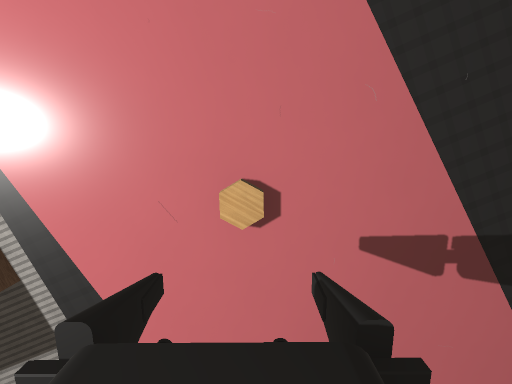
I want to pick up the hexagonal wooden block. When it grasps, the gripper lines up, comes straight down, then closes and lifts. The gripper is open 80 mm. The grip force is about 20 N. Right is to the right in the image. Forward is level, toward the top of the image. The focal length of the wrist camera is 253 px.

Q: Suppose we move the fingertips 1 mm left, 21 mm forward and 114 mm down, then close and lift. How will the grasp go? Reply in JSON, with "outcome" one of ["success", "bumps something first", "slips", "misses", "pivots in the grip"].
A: {"outcome": "success"}
